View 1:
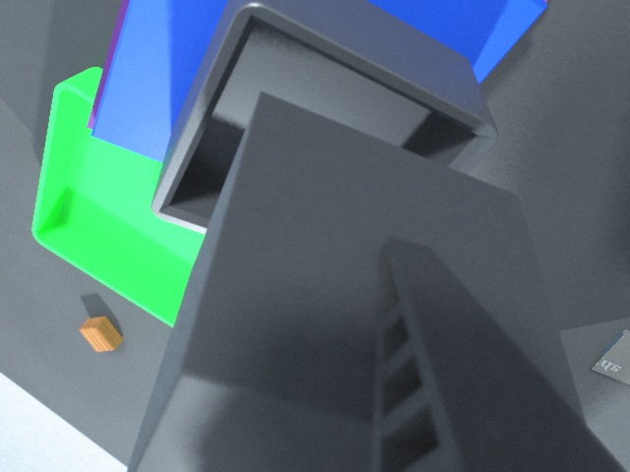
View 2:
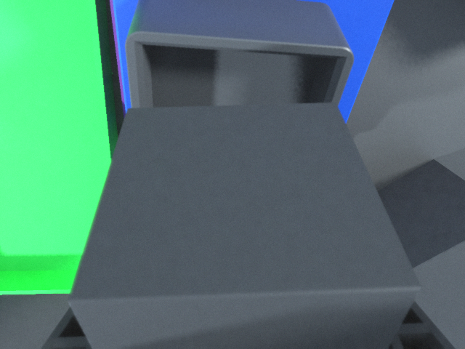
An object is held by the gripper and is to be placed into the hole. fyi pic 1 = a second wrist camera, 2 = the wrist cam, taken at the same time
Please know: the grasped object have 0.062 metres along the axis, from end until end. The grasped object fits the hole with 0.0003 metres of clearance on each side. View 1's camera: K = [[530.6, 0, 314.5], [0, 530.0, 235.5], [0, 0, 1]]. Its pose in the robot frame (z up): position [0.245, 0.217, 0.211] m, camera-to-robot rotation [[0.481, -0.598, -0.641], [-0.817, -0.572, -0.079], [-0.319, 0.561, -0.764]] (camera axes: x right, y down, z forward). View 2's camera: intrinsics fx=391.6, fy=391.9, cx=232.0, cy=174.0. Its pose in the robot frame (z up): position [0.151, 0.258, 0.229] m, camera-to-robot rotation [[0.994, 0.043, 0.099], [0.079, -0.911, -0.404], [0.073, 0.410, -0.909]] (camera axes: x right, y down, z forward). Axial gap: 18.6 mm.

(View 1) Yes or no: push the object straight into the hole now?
No. Tilt the object's back end 5° to the right and 2° further from the camera, pivoting on its leading end. Roll it 6° clockwise, as seen from its back end. Move the object 5.6 mm to the left and 3.2 mm nearer to the camera. Then guide it straight in.
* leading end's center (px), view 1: (337, 236)
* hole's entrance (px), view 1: (313, 177)
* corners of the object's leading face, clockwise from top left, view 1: (260, 89), (518, 194), (387, 332), (190, 270)
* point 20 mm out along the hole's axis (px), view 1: (314, 232)
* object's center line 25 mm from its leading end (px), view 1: (332, 320)
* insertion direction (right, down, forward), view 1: [-0.01, -0.73, 0.68]
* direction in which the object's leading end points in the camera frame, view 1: [0.08, -0.71, 0.70]
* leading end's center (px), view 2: (233, 182)
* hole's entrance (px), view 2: (232, 131)
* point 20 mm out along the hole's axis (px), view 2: (235, 171)
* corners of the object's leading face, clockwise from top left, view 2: (127, 107), (335, 101), (310, 236), (156, 242)
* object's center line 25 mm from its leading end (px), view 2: (236, 240)
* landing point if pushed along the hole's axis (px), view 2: (231, 145)
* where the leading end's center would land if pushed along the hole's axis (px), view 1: (335, 185)

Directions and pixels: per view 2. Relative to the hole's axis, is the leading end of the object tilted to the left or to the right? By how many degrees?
0°

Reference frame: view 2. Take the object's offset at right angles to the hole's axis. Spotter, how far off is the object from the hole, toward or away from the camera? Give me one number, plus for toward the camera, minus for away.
-6.4 mm
